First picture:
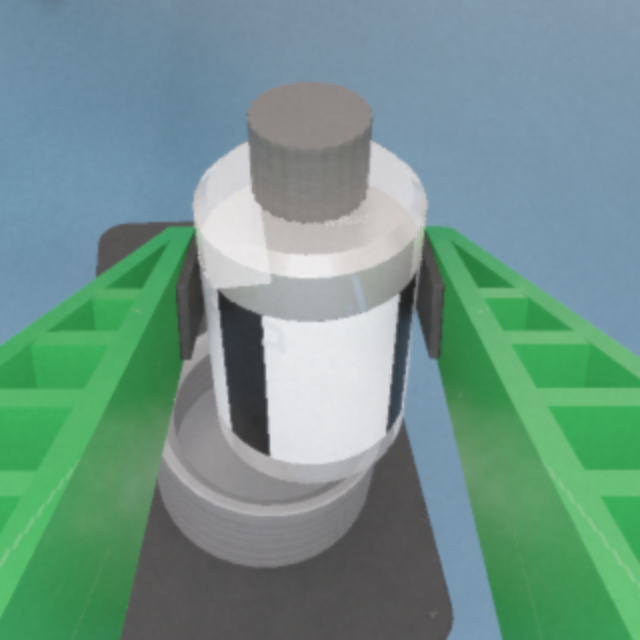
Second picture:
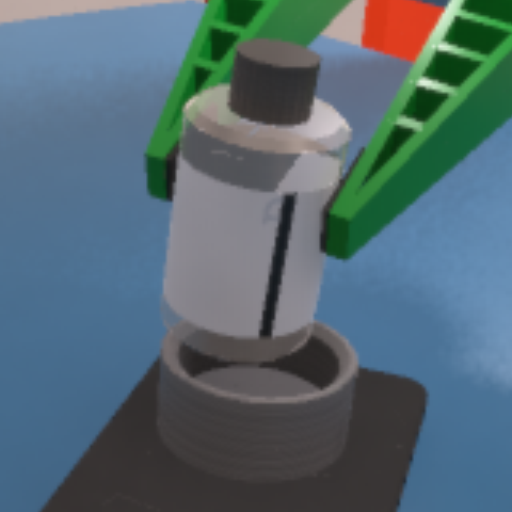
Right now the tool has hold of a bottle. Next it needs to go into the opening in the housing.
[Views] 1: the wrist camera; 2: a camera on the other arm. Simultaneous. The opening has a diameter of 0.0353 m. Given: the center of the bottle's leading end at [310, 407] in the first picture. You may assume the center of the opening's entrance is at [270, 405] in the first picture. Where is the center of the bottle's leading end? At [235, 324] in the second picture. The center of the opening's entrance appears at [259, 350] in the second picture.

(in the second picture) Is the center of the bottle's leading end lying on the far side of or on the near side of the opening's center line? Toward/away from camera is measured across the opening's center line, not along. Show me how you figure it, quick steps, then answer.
The second picture: leading end at [235, 324], opening at [259, 350]
The first picture: leading end at [310, 407], opening at [270, 405]
Let g be the gap along the axis, d the offset away from the second picture's camera, and s the offset to the right in the second picture
s ≈ -5.9 mm
In the second picture it looks 5.0 mm out along the axis: 0.88 g + 0.48 d + 0.01 s = 5.0
In the first picture it looks 0.1 mm out along the axis: 0.56 g - 0.76 d - 0.34 s = 0.1
Solving: g = 3.1 mm, d = 4.8 mm
Answer: Far side

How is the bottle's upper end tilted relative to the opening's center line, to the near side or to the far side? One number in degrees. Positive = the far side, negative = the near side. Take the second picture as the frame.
-5
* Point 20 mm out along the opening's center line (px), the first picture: [276, 336]
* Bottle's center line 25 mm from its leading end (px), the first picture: [310, 311]
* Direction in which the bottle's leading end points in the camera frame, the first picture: [0.00, 0.77, 0.63]
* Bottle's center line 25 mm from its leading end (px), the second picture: [251, 223]
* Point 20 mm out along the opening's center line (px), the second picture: [268, 265]
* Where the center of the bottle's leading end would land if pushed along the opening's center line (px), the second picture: [234, 337]
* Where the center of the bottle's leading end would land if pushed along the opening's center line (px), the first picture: [308, 417]

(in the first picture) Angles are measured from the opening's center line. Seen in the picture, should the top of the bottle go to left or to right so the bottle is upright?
right

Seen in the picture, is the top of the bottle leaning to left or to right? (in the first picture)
left

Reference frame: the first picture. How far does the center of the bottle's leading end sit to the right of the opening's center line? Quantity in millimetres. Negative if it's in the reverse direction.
7.4

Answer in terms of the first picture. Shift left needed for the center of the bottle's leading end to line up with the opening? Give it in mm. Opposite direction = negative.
7.4
